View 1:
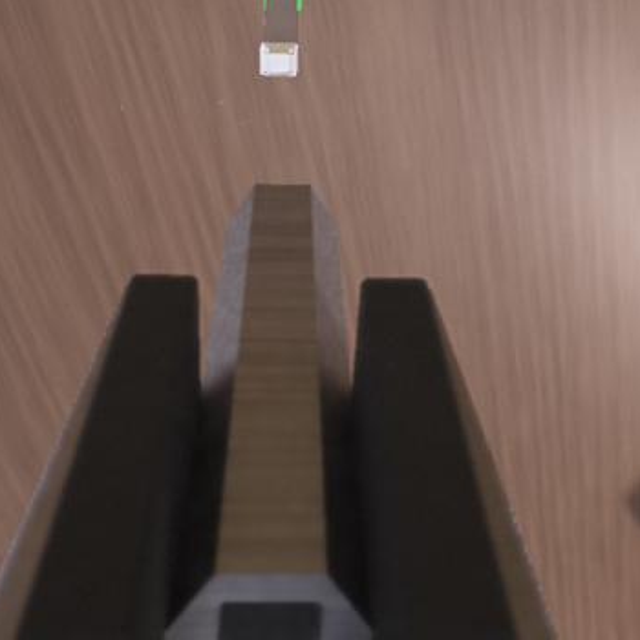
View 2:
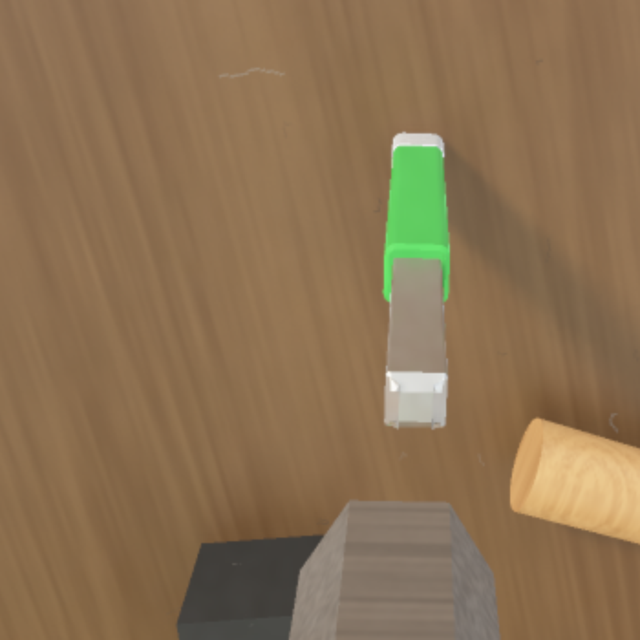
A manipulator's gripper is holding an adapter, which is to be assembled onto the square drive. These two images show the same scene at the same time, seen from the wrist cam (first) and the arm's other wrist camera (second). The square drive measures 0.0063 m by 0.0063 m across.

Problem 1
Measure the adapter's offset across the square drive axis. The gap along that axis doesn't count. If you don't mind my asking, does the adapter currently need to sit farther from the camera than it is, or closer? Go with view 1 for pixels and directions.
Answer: closer
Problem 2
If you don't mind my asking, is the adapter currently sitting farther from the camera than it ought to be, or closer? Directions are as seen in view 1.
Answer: farther
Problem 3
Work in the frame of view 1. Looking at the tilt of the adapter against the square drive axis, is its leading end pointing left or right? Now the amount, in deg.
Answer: 0°
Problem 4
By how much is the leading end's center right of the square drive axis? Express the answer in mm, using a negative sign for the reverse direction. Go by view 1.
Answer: +1.4
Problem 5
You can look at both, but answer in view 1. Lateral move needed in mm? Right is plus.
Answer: -1.4 mm
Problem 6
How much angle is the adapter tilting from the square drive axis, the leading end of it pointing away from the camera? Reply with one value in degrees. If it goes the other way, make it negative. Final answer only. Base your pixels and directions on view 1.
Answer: +1
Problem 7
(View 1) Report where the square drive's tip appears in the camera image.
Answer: (278, 63)
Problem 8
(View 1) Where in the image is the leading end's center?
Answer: (281, 223)
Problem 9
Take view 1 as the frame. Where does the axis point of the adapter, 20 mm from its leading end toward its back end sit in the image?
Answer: (277, 367)
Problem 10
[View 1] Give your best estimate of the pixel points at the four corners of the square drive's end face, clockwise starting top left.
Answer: (264, 49), (294, 49), (293, 77), (263, 76)
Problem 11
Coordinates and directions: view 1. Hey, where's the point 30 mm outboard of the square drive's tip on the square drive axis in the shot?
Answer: (272, 168)
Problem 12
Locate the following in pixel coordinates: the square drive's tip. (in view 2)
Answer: (415, 407)
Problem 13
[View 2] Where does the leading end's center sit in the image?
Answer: (397, 569)
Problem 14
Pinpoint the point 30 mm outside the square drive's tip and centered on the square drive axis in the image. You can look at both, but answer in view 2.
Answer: (414, 606)
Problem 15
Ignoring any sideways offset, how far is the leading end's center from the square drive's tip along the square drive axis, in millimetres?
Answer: 33.2 mm
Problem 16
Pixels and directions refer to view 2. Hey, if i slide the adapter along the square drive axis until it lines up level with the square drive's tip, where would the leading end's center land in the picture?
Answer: (403, 355)
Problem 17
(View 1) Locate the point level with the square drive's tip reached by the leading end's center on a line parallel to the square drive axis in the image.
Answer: (285, 93)
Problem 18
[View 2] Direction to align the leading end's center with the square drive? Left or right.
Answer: right
